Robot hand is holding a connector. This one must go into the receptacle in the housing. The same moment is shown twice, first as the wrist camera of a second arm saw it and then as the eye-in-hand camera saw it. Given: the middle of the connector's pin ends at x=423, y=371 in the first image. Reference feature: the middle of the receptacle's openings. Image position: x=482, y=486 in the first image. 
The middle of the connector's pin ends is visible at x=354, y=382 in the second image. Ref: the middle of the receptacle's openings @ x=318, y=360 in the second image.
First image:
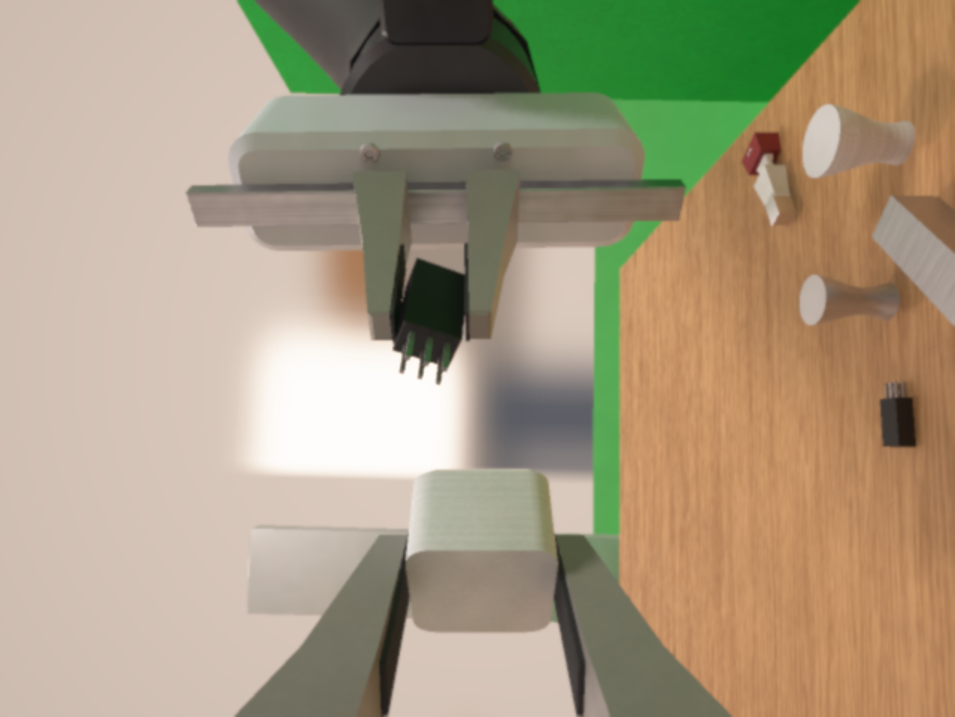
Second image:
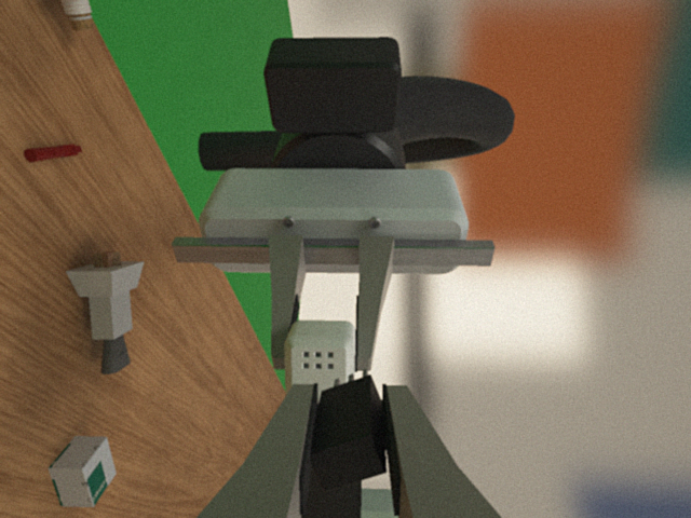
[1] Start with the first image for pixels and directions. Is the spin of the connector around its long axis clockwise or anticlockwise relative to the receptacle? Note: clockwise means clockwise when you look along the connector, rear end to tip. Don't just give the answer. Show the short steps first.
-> Across its tip, its midline runs from x=401, y=364 to x=444, y=377
Matched to the receptacle, that would run from x=400, y=370 to x=445, y=371
So it's rolled about 22° anticlockwise
So: Anticlockwise
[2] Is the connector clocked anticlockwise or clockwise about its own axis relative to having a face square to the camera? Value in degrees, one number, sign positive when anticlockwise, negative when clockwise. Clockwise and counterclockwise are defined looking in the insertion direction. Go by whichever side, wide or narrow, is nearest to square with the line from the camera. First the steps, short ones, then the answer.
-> Across its tip, its midline runs from x=401, y=364 to x=444, y=377
Square to the camera, that would run from x=400, y=367 to x=445, y=374
So it's rolled about 12° anticlockwise
So: 12
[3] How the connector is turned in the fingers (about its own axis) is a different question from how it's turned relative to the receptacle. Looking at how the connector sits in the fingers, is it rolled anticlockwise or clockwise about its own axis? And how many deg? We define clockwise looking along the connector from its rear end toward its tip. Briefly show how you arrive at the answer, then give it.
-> Across its tip, its midline runs from x=401, y=364 to x=444, y=377
Square in the fingers, that would run from x=400, y=370 to x=445, y=371
So it's rolled about 22° anticlockwise
So: Anticlockwise, 22°
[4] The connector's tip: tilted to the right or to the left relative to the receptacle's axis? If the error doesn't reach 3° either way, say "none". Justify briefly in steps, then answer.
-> Tip at x=423, y=371
20 mm back along its center line: x=432, y=306
If it were straight, that would be at x=429, y=308
The difference has a component of 2.5 px to the right
At about 4.88 px/mm, that's 2.5 / 4.88 = 0.5 mm
Its rear end leans asin(0.5 / 20) = 1° that way, so its tip points to the left
So: none
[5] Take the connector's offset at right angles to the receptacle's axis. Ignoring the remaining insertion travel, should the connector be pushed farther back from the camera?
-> Yes.
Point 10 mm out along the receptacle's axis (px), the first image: x=482, y=439
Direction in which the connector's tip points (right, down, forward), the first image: [-0.03, 0.64, -0.77]
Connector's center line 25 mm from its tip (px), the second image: x=348, y=446
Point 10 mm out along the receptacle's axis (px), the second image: x=314, y=377
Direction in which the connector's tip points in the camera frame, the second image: [0.06, -0.19, 0.98]
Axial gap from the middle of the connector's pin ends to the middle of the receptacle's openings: 22.3 mm
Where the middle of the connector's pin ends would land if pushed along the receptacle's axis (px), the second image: x=355, y=345
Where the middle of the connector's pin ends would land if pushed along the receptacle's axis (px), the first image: x=412, y=465
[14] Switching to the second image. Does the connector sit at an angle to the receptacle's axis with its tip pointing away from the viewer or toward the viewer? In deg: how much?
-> Away, 1°
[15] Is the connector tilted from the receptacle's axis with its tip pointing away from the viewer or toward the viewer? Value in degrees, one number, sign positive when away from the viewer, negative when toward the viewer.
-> 1
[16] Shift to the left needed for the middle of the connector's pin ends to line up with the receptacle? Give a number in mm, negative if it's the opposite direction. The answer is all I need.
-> 10.0
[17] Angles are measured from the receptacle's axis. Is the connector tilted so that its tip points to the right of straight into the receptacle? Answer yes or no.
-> yes
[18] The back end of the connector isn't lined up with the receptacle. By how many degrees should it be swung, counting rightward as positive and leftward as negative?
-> +2°
